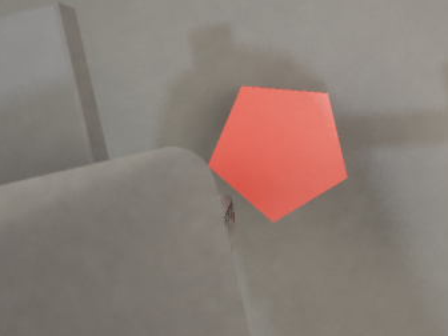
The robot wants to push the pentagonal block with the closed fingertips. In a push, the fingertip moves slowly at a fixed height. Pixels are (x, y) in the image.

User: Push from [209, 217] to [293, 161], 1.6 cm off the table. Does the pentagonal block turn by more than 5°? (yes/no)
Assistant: yes

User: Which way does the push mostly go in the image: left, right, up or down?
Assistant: right
